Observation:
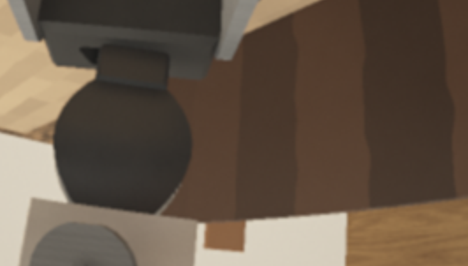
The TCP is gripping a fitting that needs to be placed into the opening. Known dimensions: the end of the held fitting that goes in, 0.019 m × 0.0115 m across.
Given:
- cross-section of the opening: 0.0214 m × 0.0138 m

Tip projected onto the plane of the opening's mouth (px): [134, 51]
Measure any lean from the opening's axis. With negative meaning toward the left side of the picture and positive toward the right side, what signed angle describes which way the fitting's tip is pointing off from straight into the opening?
+2°
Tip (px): [134, 59]
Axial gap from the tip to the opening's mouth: 2.4 mm
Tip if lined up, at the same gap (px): [115, 66]
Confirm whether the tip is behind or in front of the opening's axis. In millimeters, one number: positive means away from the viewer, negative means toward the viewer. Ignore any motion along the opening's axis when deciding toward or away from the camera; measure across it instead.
-7.2
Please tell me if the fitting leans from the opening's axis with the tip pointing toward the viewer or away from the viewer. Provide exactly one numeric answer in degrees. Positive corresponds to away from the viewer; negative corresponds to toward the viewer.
12
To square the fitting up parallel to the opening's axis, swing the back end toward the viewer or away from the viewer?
Away
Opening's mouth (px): [116, 58]
